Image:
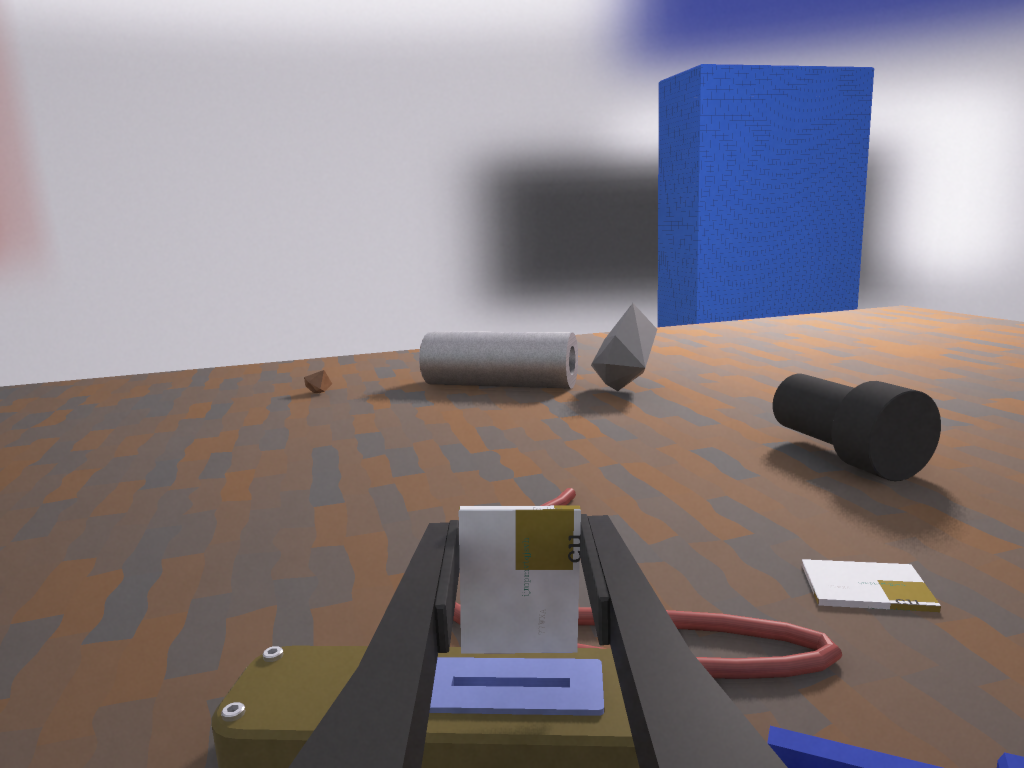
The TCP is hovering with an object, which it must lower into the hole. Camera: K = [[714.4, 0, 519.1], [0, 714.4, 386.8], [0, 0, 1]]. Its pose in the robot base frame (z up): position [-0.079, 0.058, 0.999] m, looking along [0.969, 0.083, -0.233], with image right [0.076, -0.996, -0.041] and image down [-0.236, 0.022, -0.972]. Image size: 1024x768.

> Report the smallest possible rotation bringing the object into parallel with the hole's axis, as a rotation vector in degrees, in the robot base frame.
[-3, 0, 0]

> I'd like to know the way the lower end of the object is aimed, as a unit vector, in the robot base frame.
[0.00, 0.04, -1.00]

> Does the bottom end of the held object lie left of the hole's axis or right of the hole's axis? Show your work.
Lower end at (519, 650), hole at (510, 681)
Gap along the axis ≈ 7.2 mm
Pushed straight in, it lands at (520, 680)
Its miss has a component of 10.0 px right
Scale that way ≈ 4.76 px/mm
Offset = 10.0 / 4.76 = 2.1 mm
Answer: right

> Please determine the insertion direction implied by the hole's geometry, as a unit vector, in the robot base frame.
[0.00, 0.00, -1.00]

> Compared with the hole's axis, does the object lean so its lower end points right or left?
left

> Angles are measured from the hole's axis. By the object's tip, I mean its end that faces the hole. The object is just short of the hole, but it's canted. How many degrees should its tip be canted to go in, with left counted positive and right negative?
-3°

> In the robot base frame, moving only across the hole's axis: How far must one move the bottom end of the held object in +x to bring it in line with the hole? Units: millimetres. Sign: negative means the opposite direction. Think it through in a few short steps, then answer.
Move right ≈ -2.1 mm, along [0.11, -0.99, 0.00]
Move away from the camera ≈ -0.2 mm, along [0.99, 0.11, 0.00]
x: -2.1 × 0.11 + -0.2 × 0.99 = -0.4 mm
Answer: -0.4

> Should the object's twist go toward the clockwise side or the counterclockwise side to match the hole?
clockwise

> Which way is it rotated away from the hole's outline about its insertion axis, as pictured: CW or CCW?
CCW
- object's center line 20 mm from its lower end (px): (519, 563)
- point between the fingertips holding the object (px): (519, 535)
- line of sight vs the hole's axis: 54°
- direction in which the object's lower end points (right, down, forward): [0.00, 0.97, 0.24]
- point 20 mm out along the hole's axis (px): (506, 595)
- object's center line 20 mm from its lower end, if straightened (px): (515, 562)
